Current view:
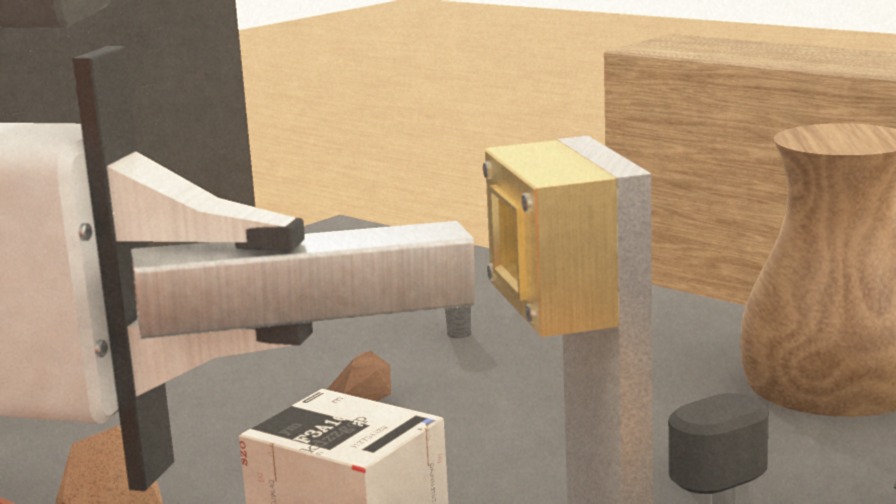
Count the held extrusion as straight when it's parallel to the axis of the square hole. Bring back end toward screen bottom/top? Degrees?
Toward screen bottom, 1.9°
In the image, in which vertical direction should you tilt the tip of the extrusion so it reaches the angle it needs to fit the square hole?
Up
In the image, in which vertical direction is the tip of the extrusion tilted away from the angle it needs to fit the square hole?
Down
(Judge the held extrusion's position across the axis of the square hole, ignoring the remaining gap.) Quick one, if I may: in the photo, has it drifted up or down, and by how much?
Down, 4.6 mm
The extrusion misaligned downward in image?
Yes
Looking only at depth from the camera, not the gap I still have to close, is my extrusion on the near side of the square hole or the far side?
It's on the near side.
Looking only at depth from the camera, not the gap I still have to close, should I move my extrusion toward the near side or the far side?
Toward the far side.
